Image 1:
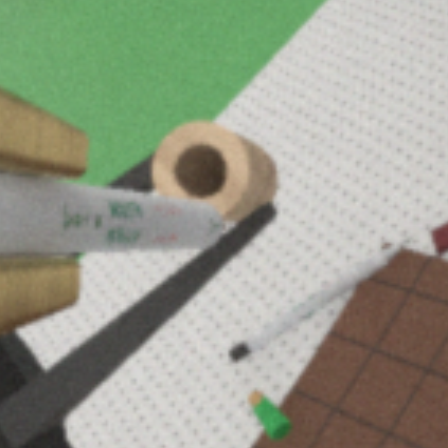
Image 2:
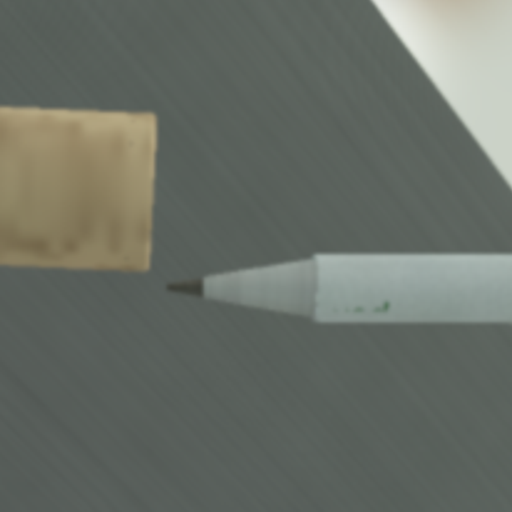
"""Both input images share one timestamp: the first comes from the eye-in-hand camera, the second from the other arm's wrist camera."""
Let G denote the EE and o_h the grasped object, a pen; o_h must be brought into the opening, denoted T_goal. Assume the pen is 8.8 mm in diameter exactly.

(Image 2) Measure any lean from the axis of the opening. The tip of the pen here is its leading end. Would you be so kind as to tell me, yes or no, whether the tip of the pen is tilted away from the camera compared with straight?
Yes
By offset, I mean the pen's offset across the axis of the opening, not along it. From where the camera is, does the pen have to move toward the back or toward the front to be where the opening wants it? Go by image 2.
back
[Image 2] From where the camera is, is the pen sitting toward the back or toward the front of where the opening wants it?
front
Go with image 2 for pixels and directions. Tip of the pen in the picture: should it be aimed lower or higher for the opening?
higher
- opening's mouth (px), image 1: [200, 171]
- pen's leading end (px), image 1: [224, 226]
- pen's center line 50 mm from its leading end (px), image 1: [149, 222]
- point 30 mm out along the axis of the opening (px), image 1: [165, 162]
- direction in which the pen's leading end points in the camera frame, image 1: [0.45, 0.02, 0.89]
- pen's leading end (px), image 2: [166, 287]
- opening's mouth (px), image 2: [152, 193]
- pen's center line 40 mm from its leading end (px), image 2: [471, 288]
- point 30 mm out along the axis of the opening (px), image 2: [375, 203]
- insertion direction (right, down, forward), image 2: [-1.00, -0.05, 0.01]
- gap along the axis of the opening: 2.5 mm
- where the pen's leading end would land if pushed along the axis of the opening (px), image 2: [148, 286]
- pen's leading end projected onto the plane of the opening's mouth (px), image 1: [226, 226]
